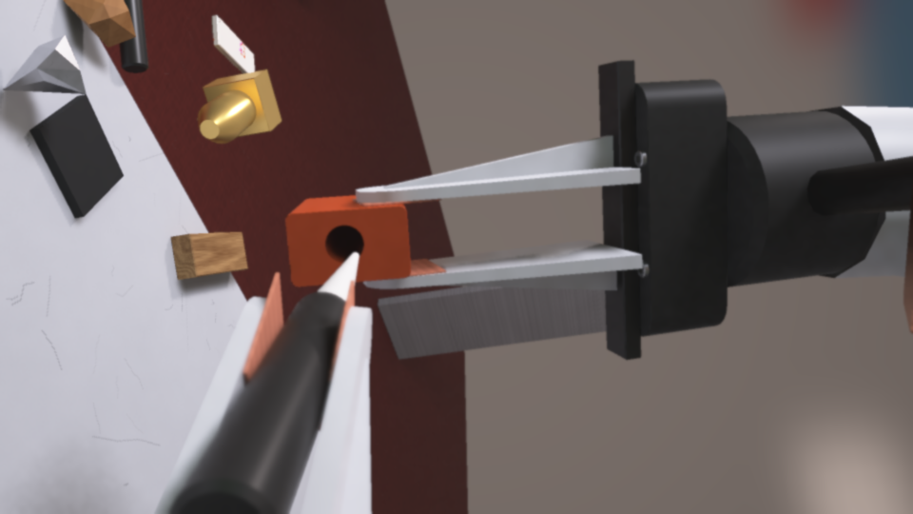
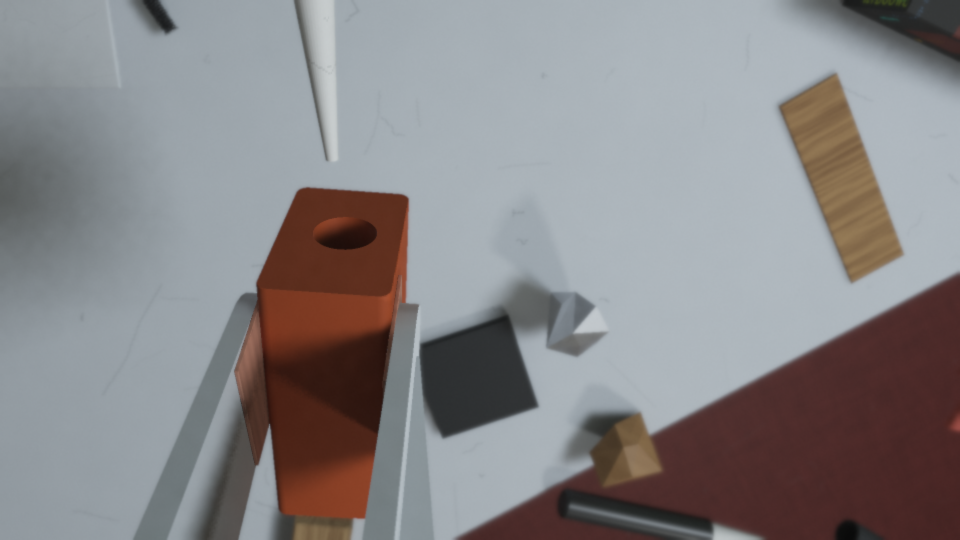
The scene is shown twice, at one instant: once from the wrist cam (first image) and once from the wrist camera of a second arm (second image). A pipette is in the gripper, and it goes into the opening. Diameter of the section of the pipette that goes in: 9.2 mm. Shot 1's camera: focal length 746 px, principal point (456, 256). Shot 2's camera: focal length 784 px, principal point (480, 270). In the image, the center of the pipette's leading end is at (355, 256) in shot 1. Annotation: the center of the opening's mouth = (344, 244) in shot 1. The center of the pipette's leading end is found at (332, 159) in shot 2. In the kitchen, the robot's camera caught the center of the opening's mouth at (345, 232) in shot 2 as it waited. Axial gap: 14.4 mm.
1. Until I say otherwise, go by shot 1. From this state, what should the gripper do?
Tilt the pipette's tail end 5.8 degrees to the right and 6.0 degrees toward the top of the picture, pivoting on its tip. Shift the pipette 3.1 mm to the left and 1.0 mm toward the top of the picture. Then push it straight in.
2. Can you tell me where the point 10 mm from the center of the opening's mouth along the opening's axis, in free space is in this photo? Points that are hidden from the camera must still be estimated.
(343, 249)
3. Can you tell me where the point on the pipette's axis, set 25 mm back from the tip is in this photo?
(340, 285)
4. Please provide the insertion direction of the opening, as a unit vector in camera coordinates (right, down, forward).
[-0.11, -0.16, 0.98]
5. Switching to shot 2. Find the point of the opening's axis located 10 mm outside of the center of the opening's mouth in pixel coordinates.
(344, 177)
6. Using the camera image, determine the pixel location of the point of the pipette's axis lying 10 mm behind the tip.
(324, 93)
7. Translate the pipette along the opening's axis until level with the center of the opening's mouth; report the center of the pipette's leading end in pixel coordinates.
(334, 242)
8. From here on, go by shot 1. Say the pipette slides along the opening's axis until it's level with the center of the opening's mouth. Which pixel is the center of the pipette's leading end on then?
(356, 247)
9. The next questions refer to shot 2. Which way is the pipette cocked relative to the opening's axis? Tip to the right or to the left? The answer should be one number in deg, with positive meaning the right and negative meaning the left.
4.5
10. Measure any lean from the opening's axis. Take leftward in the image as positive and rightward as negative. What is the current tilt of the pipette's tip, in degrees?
-4.5°
